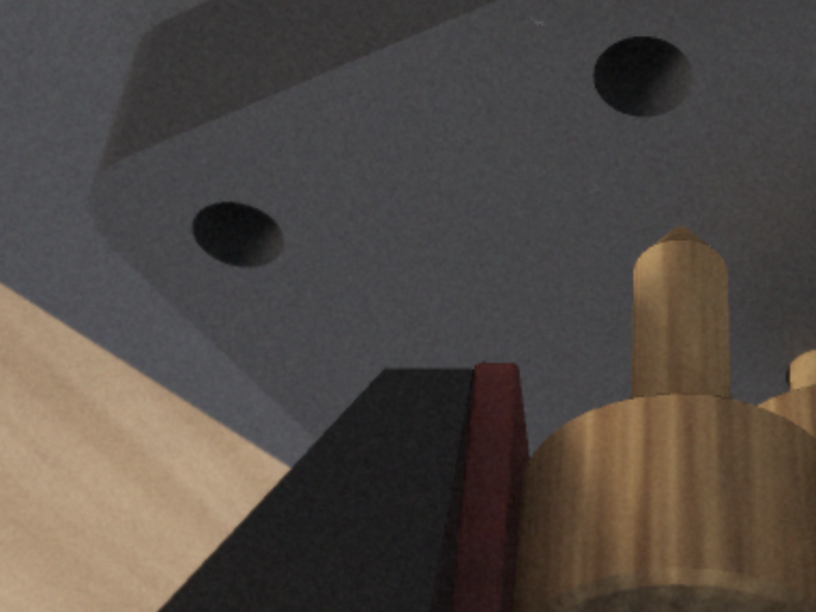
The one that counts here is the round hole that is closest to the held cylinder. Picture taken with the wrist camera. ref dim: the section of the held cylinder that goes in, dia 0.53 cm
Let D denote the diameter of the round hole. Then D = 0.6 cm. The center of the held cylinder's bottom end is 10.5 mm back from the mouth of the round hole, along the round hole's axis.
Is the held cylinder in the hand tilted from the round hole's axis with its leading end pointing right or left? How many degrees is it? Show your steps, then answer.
Leading end at (680, 234)
20 mm back along its center line: (680, 518)
If it were straight, that would be at (680, 518)
The difference has a component of 0.1 px left
At about 20.12 px/mm, that's 0.1 / 20.12 = 0.0 mm
Its back end leans asin(0.0 / 20) = 0° that way
Final answer: 0°
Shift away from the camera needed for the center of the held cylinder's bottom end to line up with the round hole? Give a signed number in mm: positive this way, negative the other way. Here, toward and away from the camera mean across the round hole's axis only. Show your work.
Leading end at (680, 234), round hole at (643, 77)
Gap along the axis ≈ 10.5 mm
Pushed straight in, it lands at (680, 112)
Its miss has a component of 34.4 px away from the camera
Scale that way ≈ 13.24 px/mm
Offset = 34.4 / 13.24 = 2.6 mm
Final answer: -2.6
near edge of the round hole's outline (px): (643, 36)
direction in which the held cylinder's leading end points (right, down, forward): [0.00, -0.81, 0.59]
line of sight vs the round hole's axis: 39°
